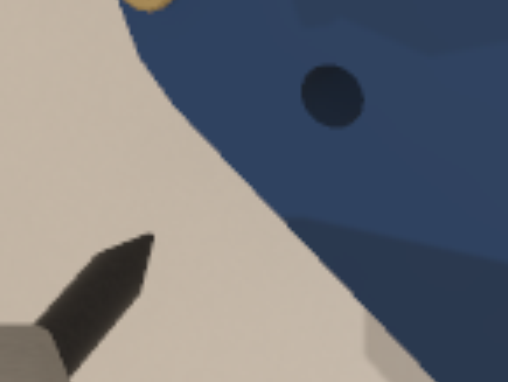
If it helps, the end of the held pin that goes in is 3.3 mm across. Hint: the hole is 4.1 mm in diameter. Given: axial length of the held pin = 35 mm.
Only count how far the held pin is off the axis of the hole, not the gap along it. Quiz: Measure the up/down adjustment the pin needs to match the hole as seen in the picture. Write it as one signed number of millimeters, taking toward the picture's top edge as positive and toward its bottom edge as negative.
+3.9 mm
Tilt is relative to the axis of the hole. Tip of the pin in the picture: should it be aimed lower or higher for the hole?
lower
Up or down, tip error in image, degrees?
Up 7°
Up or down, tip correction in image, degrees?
Down 7°
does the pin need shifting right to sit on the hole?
yes
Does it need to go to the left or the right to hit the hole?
right
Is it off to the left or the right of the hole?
left
